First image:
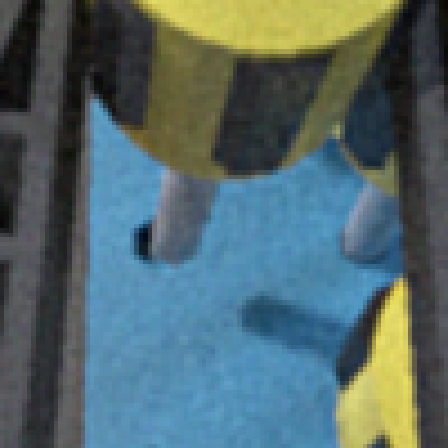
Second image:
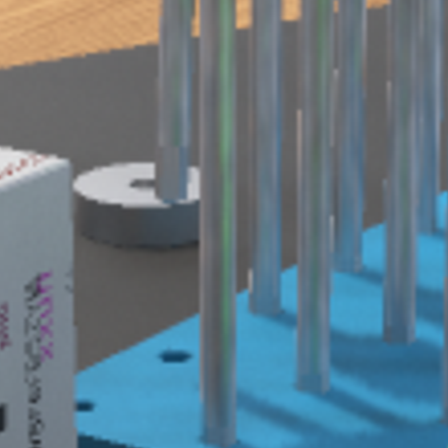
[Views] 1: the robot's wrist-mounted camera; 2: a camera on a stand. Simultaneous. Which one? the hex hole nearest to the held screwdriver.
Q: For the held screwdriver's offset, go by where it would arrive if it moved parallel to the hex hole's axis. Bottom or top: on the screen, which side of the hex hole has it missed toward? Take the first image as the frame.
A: bottom
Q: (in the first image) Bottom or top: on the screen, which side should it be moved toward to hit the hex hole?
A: top
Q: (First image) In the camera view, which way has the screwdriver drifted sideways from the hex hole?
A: To the right
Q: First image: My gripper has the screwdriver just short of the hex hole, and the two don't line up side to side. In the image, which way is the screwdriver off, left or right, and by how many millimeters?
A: Right, 3 mm
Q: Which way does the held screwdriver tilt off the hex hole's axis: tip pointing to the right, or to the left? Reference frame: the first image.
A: left
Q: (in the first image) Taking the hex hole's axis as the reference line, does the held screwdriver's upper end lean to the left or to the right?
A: right
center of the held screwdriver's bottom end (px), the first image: x=176, y=243
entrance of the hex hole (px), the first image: x=155, y=242
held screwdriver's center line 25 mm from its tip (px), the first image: x=186, y=202
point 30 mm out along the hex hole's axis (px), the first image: x=152, y=199
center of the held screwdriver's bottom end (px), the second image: x=170, y=199
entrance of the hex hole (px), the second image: x=175, y=355
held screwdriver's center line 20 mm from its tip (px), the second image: x=174, y=84
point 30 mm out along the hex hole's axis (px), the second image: x=174, y=190
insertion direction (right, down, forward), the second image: [0.01, 0.93, 0.36]
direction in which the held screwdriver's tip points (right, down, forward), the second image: [-0.03, 0.92, 0.38]
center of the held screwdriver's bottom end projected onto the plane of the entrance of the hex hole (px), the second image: x=172, y=367
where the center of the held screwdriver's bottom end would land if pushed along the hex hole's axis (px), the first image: x=176, y=283
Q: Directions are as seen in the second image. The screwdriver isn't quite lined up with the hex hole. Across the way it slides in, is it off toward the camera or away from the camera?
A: toward
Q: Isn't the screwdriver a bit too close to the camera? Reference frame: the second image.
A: Yes
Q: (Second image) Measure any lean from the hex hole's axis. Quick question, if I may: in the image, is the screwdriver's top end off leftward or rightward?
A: It is off 2° rightward.
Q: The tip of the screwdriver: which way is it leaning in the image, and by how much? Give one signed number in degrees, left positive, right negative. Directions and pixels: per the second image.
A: 2°
